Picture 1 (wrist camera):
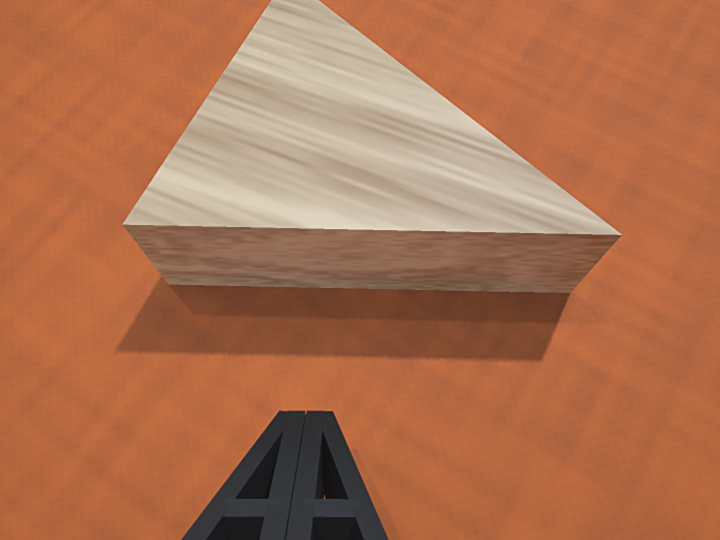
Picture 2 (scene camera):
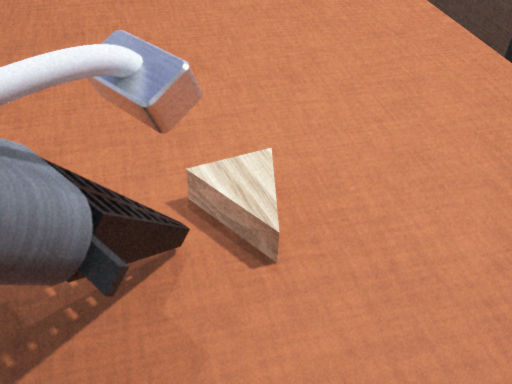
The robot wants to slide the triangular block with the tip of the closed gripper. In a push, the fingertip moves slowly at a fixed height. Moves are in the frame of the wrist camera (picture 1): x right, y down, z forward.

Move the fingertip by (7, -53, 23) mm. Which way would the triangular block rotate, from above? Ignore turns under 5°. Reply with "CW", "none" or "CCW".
none

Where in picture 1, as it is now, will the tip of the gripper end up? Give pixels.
(346, 181)
